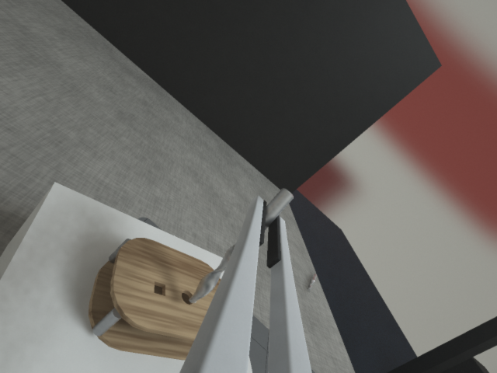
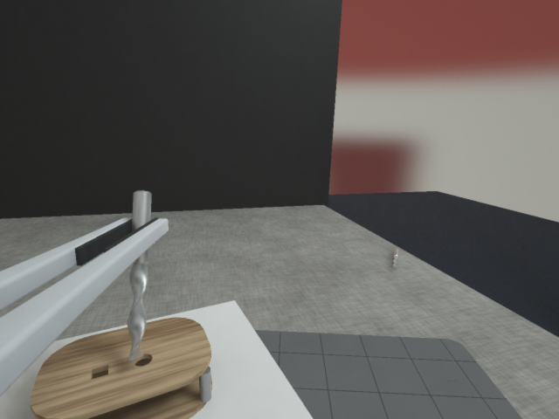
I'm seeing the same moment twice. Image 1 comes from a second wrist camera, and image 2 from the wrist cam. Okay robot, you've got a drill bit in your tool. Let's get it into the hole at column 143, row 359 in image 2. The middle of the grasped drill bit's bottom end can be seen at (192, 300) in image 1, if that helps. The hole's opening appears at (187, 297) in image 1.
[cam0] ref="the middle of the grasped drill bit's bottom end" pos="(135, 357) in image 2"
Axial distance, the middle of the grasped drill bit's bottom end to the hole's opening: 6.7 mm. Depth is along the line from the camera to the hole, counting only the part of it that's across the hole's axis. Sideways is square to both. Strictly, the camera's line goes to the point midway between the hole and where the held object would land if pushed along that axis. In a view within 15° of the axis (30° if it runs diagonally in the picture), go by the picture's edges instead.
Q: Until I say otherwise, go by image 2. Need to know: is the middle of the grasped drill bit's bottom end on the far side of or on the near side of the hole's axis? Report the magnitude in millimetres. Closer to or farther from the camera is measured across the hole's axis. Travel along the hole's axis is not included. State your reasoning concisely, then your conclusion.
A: Image 2: leading end at (135, 357), hole at (143, 359)
Image 1: leading end at (192, 300), hole at (187, 297)
Let g be the gap along the axis, d the offset away from image 2's camera, and s the offset to the right in image 2
s ≈ -2.8 mm
In image 2 it looks 1.5 mm out along the axis: 0.79 g + 0.61 d + 0.01 s = 1.5
In image 1 it looks 2.6 mm across the axis (down is positive): -0.73 d + 0.69 s = 2.6
Solving: g = 6.7 mm, d = -6.2 mm
Answer: 6.2 mm to the near side
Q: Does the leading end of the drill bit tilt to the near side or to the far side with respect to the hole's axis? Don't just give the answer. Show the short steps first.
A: If it were straight, the drill bit would be seen about 53° from end-on
It's seen about 73° from end-on
Its back end leans 73 - 53 = 20° to the far side, so its leading end points to the near side
Answer: Near side
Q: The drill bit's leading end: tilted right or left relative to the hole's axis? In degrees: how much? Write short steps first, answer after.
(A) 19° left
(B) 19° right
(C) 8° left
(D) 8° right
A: Leading end at (135, 357)
50 mm back along its center line: (140, 234)
If it were straight, that would be at (123, 241)
The difference has a component of 18.7 px right
At about 2.81 px/mm, that's 18.7 / 2.81 = 6.7 mm
Its back end leans asin(6.7 / 50) = 8° that way, so its leading end points left
Answer: C
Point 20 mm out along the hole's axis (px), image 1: (214, 275)
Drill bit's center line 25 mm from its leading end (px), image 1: (228, 260)
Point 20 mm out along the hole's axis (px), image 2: (139, 319)
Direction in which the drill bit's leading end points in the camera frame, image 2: [0.01, 0.99, -0.12]
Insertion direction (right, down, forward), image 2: [-0.03, 0.97, 0.25]
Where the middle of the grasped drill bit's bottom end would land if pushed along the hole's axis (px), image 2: (136, 371)
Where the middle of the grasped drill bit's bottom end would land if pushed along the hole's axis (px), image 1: (183, 307)
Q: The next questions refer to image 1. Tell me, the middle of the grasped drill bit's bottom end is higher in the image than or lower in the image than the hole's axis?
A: Lower
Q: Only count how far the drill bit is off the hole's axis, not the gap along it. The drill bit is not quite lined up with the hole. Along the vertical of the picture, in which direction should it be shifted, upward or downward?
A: Upward
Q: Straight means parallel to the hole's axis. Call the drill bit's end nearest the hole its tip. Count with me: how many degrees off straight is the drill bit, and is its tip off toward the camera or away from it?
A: 20 degrees, toward the camera.
